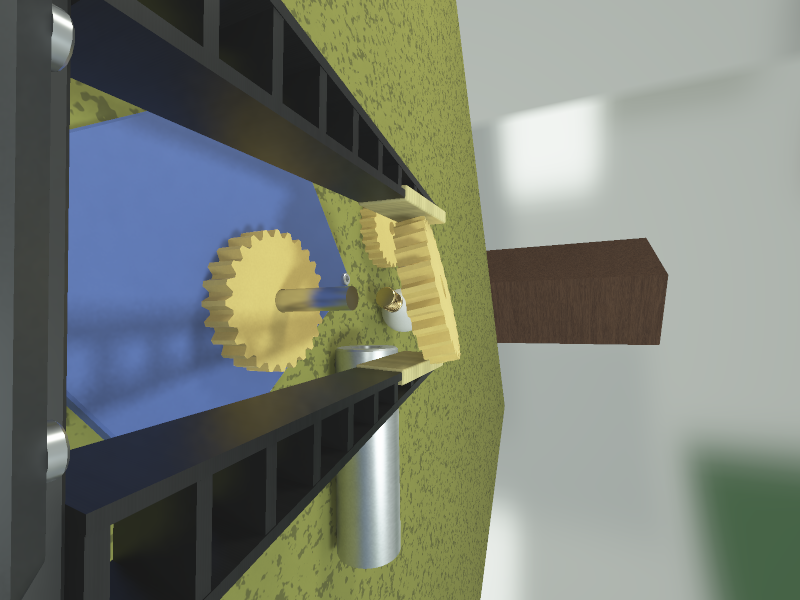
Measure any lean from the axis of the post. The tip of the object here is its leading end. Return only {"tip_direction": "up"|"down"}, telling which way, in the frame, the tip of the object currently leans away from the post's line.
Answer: {"tip_direction": "down"}
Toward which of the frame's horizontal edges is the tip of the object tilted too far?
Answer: Toward the bottom edge
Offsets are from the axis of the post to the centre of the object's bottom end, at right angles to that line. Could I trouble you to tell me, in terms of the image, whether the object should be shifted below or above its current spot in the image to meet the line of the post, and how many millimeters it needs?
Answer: Below, 0.8 mm
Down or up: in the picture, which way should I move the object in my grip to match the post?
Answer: down
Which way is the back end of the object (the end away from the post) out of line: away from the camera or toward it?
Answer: Away from the camera
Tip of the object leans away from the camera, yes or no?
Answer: No
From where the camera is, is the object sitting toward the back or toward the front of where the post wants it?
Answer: back
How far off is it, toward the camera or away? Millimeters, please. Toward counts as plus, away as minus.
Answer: -17.2 mm
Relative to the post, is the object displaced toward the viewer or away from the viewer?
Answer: Away from the viewer
